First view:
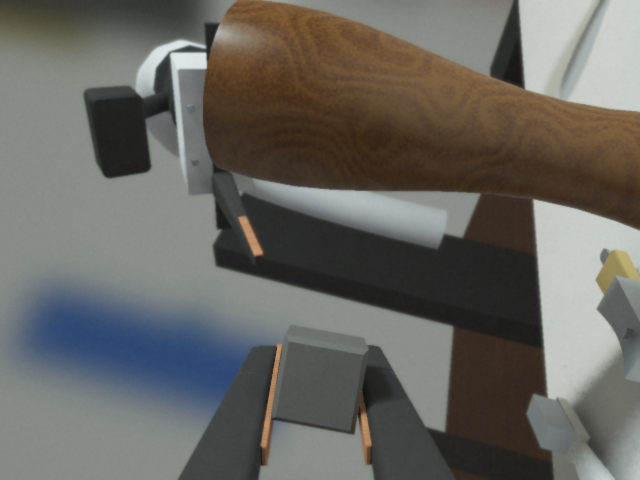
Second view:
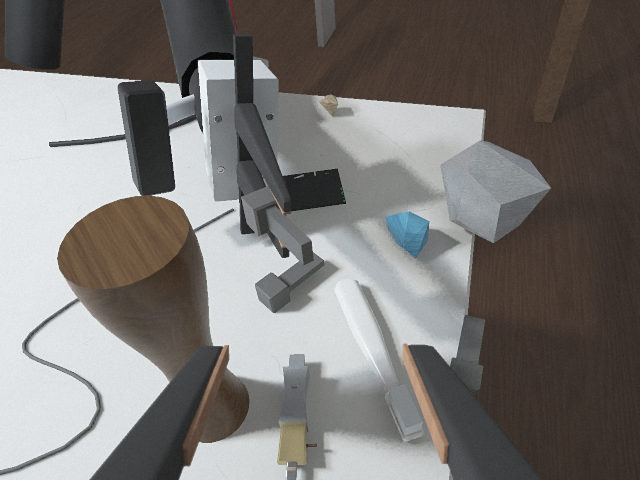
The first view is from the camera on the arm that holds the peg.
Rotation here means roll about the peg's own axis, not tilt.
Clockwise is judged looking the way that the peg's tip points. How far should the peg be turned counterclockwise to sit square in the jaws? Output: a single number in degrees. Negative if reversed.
10
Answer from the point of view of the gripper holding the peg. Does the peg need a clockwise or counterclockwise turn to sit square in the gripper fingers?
counterclockwise
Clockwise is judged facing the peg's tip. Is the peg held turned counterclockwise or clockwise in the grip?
counterclockwise
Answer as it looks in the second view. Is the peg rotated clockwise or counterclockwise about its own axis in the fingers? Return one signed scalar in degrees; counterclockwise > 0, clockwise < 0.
10
